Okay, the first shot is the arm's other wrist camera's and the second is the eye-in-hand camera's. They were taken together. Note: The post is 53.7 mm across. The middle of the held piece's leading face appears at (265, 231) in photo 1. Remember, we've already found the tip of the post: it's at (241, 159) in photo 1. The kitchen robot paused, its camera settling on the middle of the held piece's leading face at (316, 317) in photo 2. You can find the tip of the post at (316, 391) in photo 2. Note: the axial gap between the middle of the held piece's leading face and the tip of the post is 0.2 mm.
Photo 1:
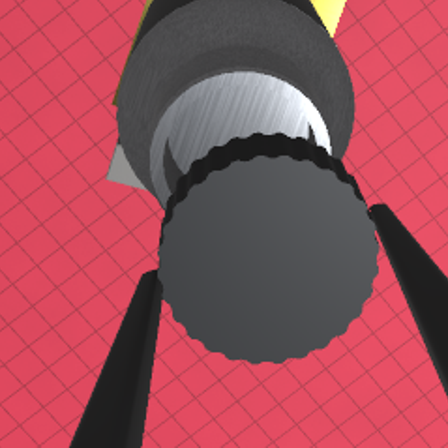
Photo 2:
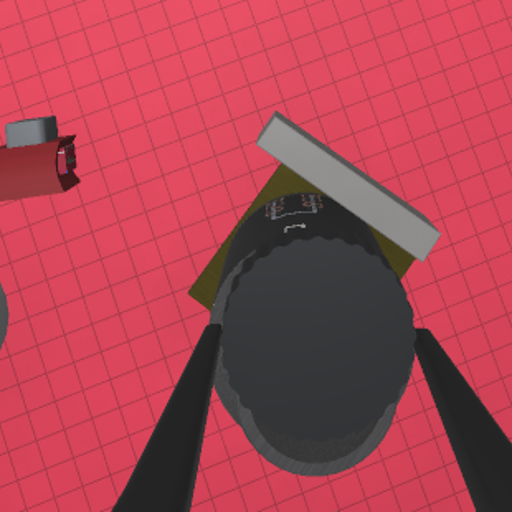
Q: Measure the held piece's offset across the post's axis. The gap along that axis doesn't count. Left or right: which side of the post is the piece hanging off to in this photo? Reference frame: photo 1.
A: right
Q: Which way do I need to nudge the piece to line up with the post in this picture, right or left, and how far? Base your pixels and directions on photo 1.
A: Left, 4.6 mm
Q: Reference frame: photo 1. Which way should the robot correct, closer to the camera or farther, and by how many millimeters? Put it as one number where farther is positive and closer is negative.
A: -22.3 mm
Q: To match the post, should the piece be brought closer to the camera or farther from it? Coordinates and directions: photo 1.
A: Closer
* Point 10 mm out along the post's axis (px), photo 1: (242, 180)
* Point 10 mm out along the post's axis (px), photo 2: (319, 412)
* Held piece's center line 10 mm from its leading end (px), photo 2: (318, 334)
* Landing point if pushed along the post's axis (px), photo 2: (316, 317)
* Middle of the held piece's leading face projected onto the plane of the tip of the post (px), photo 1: (265, 231)
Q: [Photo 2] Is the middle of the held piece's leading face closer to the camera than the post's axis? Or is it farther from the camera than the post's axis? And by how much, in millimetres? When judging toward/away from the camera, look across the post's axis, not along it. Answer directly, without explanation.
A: 22.7 mm closer
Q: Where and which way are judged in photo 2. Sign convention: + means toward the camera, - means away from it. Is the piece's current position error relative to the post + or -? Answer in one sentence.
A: The error is +.
